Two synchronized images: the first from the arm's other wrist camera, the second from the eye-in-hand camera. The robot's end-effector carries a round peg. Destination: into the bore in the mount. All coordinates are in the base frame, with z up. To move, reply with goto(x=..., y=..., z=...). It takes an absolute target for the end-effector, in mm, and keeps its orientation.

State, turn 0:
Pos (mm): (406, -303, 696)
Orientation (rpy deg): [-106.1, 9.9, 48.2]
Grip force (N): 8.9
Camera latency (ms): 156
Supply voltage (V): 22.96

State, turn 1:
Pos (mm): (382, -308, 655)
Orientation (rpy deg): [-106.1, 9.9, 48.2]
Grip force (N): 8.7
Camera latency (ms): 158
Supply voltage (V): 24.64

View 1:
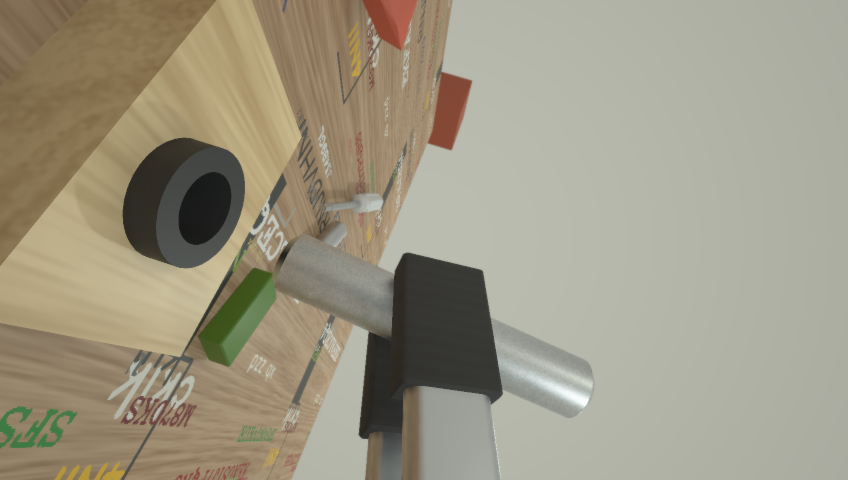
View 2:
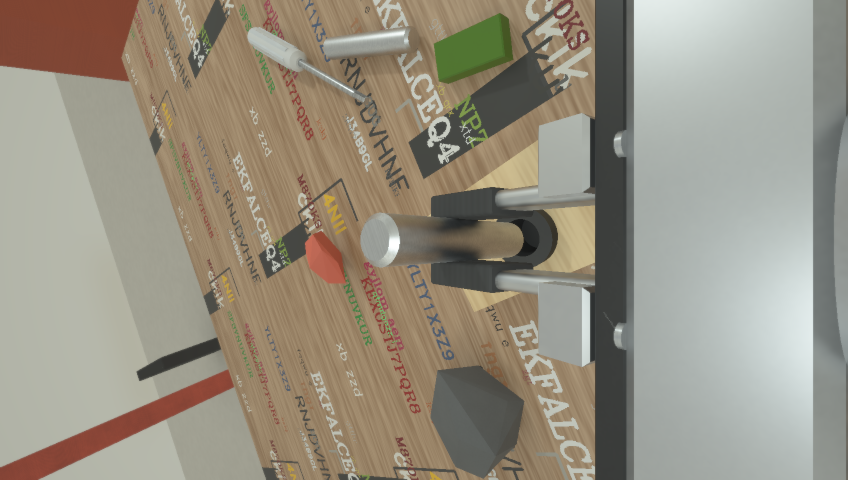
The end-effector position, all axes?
(382, -308, 655)

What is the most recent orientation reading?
[-106.1, 9.9, 48.2]

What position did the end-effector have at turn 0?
(406, -303, 696)
